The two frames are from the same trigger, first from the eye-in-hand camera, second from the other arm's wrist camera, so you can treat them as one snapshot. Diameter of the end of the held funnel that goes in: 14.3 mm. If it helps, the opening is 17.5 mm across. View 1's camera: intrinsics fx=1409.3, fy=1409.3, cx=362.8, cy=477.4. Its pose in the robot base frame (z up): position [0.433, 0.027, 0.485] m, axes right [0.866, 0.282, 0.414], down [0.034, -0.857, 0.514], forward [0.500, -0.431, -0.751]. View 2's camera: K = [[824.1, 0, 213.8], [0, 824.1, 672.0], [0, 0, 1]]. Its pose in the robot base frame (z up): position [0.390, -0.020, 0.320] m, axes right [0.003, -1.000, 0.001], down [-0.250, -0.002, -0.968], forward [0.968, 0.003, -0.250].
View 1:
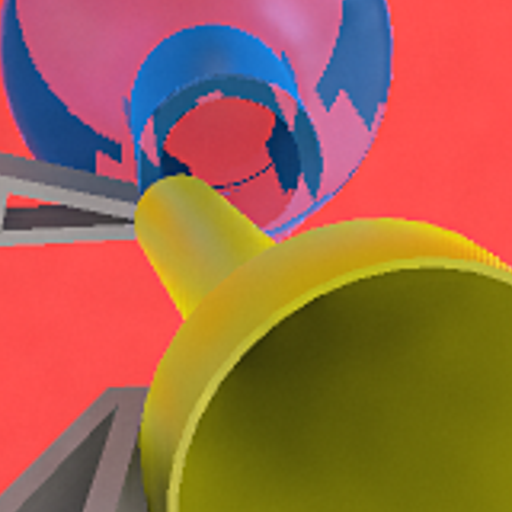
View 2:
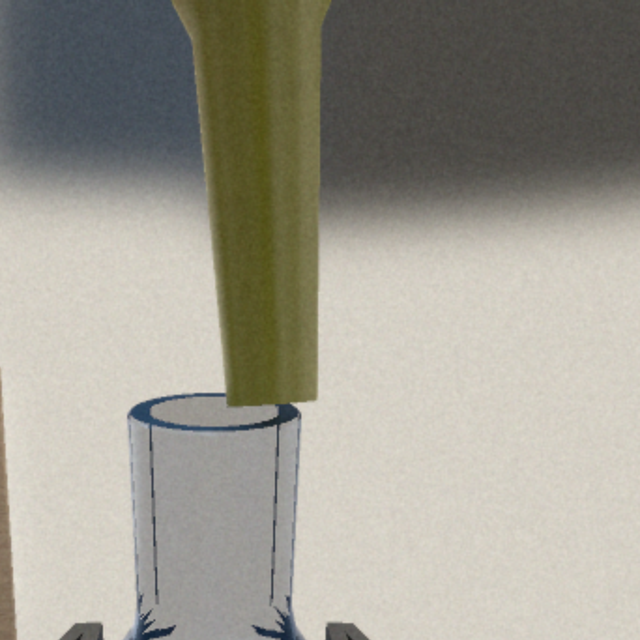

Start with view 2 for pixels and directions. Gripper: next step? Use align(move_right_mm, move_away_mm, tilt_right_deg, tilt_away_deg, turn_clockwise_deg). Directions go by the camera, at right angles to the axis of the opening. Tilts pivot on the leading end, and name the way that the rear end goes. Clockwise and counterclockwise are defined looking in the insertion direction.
align(-7.5, 4.7, 4, -11, 0)
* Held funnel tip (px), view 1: [179, 220]
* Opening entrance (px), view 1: [230, 168]
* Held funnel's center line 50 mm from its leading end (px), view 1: [309, 377]
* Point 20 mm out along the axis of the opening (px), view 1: [245, 221]
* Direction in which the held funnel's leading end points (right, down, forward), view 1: [-0.36, -0.45, 0.82]
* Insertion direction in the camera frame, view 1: [-0.16, -0.49, 0.86]
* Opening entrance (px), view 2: [214, 410]
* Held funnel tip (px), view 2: [272, 403]
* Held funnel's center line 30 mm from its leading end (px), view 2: [260, 129]
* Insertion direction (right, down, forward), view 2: [0.00, 0.86, 0.50]
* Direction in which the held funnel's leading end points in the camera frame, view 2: [0.07, 0.94, 0.33]
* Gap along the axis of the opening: 2 mm
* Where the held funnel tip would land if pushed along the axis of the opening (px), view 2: [271, 419]
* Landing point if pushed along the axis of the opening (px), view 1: [178, 215]
